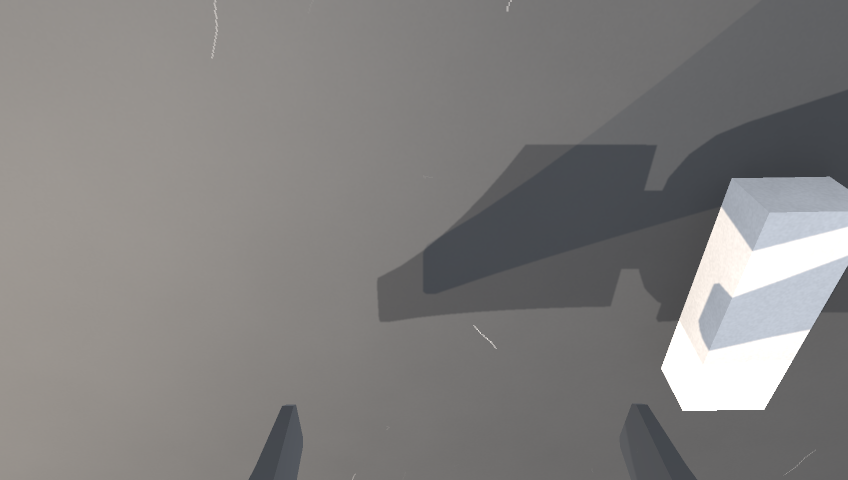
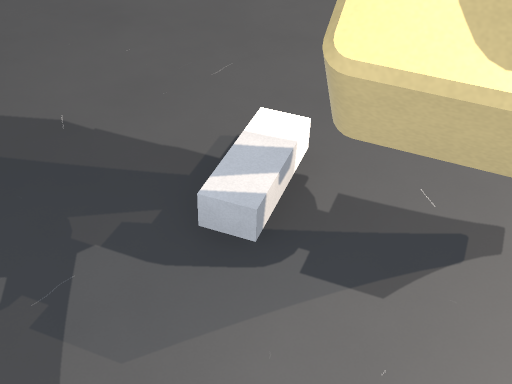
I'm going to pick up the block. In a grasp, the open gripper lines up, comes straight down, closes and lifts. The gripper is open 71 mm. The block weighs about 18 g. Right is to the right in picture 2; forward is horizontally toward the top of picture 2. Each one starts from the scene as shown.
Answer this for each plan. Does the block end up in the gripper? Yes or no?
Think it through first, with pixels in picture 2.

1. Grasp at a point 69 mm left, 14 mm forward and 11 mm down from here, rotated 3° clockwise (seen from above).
Open fingertips: (181, 118) and (356, 170)
Their height above the table: 21 mm
Way in: clear.
Between the pads: nothing. They close 6 mm short of it.
Answer: No

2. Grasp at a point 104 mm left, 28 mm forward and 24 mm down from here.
Open fingertips: (100, 126) and (259, 169)
Their height above the table: 8 mm
Way in: a finger hits the block at (265, 148).
Answer: No
